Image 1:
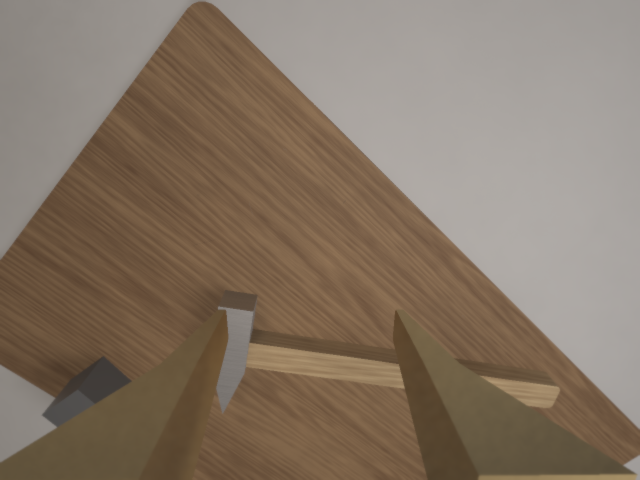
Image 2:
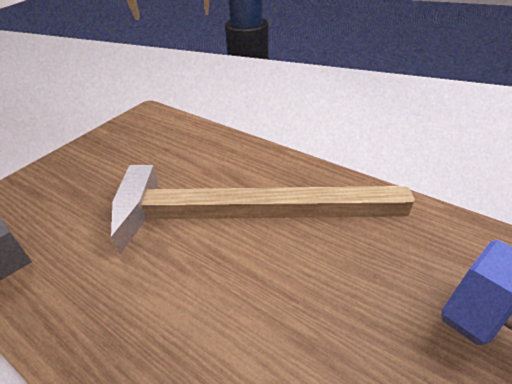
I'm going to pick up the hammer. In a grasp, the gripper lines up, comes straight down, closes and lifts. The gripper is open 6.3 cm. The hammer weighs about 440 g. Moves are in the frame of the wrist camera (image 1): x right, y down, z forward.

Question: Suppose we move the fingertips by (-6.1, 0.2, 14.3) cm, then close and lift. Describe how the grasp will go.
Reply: The fingers miss it, and close on air.
